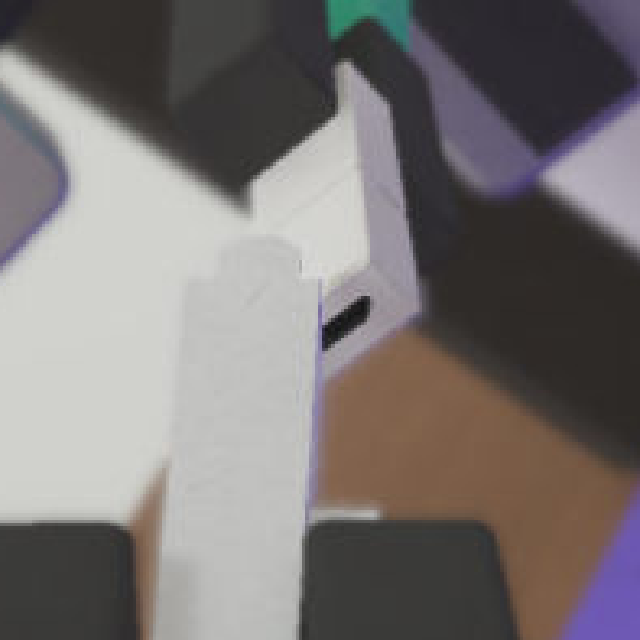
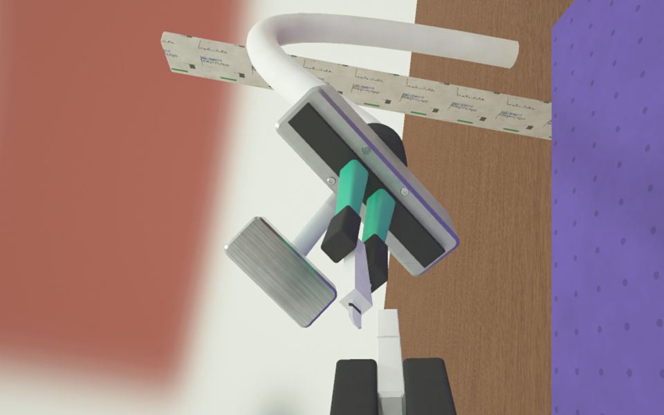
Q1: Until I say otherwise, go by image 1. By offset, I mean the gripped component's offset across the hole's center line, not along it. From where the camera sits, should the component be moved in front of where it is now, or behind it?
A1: behind
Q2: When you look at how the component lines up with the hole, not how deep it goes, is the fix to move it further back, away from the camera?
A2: Yes
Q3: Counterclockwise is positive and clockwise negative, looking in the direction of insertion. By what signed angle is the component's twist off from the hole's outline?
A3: -39.2°
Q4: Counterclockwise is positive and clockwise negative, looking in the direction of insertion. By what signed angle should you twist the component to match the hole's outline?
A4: +39.2°
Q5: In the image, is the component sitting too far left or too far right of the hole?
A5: Left
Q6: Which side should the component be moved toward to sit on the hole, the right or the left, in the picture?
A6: right
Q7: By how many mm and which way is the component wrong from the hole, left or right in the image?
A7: 5 mm left
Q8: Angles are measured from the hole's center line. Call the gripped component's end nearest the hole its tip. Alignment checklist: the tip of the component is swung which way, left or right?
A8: right
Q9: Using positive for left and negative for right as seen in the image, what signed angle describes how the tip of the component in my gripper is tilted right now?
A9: -2.4°
